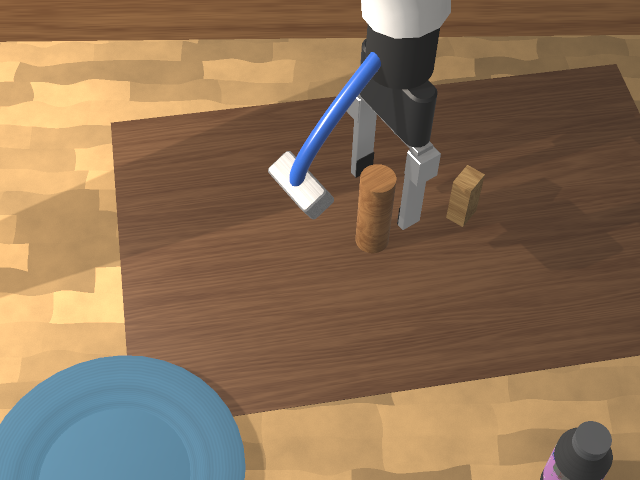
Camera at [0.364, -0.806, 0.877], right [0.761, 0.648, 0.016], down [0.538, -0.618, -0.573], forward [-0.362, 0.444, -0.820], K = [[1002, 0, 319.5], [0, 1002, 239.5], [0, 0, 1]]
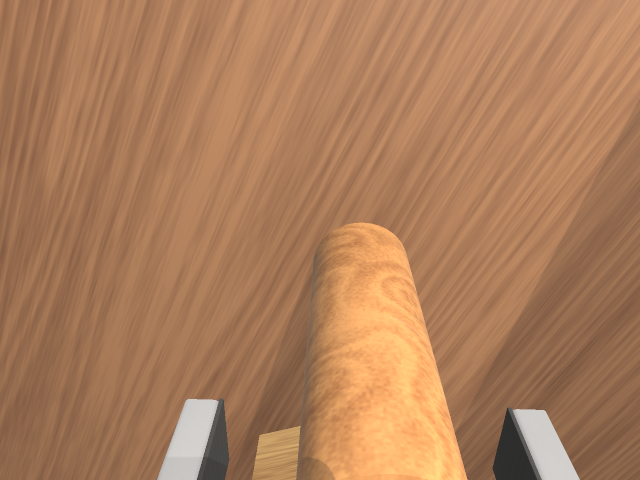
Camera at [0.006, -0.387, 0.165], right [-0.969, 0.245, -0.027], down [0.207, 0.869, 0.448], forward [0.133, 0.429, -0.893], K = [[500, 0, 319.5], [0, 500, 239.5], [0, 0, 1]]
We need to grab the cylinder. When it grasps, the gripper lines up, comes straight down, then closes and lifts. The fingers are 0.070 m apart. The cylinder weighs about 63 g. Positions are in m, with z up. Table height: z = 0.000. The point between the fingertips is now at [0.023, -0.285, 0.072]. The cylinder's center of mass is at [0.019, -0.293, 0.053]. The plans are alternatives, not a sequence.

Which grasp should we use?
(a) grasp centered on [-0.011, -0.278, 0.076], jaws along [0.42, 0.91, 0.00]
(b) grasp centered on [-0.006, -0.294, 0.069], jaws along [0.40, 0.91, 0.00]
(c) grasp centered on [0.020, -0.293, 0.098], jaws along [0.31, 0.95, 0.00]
(c)

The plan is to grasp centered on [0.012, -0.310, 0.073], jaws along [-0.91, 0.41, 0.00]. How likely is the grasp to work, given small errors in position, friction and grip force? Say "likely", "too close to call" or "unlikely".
too close to call

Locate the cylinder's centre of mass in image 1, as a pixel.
[375, 210]

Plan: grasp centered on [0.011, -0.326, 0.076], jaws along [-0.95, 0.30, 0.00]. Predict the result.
The fingers miss it, and close on air.

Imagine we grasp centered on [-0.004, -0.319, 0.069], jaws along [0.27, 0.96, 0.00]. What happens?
A finger hits the cylinder on the way in.

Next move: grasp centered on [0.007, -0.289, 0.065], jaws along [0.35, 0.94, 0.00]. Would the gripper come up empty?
No

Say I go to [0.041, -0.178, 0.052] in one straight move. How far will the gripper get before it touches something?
About 0.070 m

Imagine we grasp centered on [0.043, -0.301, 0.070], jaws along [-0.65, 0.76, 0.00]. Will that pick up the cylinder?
No.

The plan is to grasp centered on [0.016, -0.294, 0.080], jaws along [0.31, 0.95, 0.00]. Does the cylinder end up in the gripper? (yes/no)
yes

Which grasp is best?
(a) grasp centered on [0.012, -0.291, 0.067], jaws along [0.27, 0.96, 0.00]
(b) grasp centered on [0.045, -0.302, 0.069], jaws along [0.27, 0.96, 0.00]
(a)

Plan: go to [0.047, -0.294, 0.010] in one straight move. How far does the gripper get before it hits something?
About 0.040 m

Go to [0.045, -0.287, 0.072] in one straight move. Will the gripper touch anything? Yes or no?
Yes
